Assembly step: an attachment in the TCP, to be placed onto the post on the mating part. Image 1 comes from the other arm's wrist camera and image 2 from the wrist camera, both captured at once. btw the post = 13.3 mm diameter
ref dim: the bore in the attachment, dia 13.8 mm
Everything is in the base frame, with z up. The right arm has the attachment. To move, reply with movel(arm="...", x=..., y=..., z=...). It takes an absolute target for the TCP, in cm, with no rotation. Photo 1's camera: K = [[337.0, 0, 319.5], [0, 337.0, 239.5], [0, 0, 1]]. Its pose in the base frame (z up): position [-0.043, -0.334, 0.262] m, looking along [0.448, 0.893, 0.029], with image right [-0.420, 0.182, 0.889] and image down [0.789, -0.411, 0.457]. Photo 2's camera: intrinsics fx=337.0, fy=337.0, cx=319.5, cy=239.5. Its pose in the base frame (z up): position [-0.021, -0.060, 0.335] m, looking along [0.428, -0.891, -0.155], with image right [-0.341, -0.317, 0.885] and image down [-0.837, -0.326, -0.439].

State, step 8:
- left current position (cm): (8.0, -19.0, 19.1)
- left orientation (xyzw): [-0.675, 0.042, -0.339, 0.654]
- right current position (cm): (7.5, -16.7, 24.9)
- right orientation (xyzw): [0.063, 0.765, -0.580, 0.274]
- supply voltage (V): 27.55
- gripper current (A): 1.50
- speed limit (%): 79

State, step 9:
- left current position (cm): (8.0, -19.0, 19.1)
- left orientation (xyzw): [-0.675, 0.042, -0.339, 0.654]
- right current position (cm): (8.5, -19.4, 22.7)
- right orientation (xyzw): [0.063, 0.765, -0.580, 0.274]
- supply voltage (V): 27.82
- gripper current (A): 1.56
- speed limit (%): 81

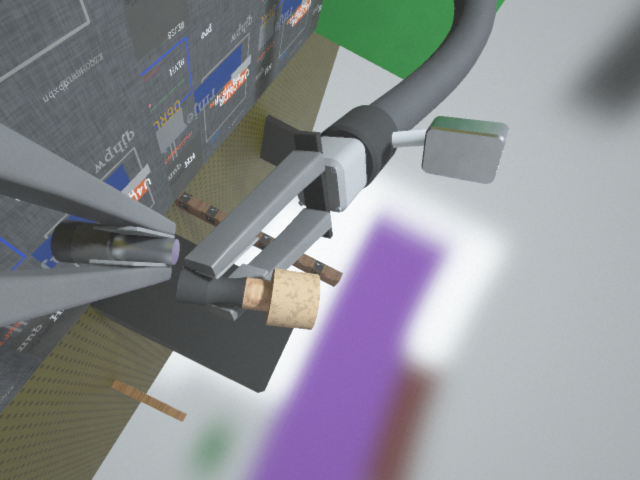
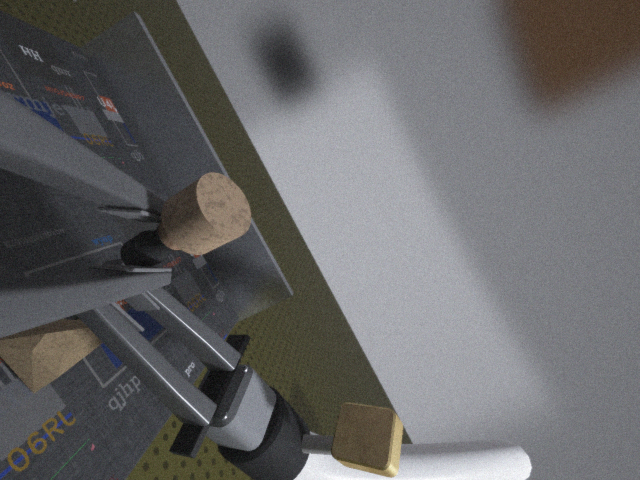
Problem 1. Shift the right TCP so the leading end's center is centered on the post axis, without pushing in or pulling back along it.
movel(arm="right", x=6.9, y=-19.0, z=22.1)

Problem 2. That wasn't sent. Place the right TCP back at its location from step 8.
movel(arm="right", x=7.5, y=-16.7, z=24.9)
